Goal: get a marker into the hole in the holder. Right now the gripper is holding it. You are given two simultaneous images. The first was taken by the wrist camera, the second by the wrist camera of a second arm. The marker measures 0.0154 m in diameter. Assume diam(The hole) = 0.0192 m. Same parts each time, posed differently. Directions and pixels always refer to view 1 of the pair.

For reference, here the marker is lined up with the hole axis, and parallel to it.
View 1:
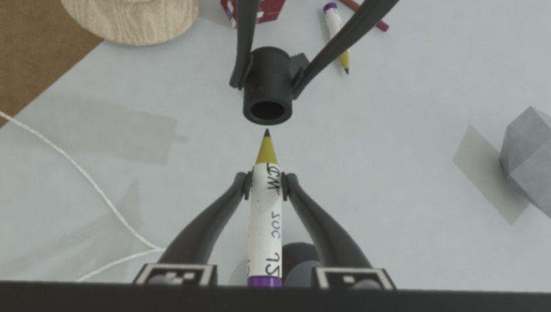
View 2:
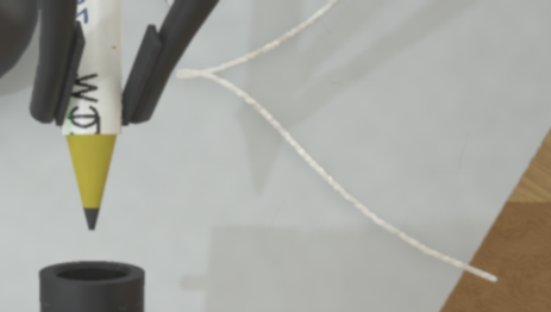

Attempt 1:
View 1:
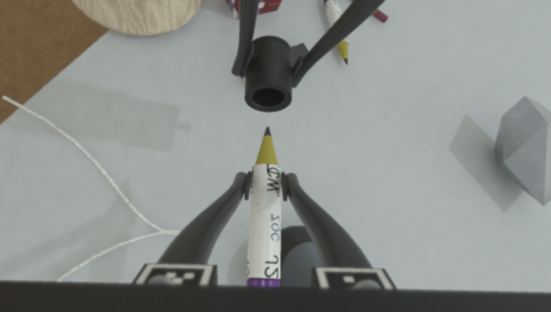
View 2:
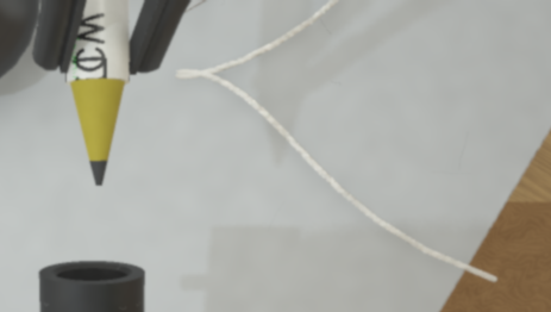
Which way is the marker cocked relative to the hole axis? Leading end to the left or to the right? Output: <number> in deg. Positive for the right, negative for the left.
0

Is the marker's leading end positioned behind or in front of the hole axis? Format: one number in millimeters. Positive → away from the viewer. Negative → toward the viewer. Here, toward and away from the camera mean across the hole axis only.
-6.6

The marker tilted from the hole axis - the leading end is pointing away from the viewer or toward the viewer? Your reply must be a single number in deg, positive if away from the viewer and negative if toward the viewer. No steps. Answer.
-4

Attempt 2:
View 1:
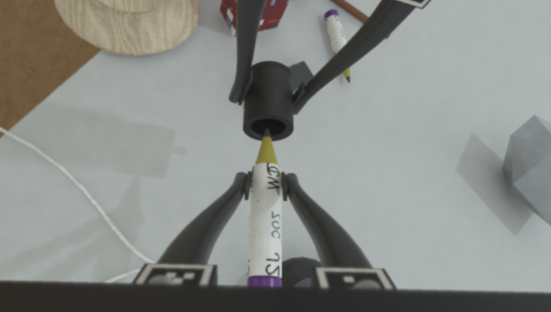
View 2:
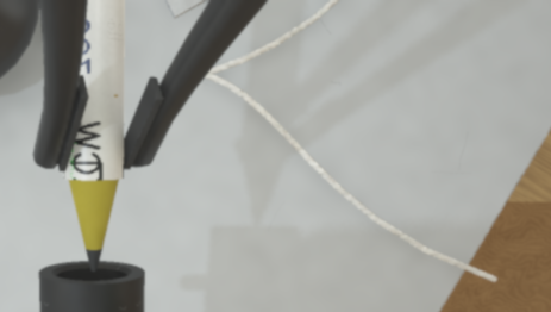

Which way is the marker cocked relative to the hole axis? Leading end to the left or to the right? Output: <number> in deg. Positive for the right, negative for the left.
0

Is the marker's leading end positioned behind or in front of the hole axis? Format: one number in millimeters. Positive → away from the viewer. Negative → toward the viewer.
-0.2

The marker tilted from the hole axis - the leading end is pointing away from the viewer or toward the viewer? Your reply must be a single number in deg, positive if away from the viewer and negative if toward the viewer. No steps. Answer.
0
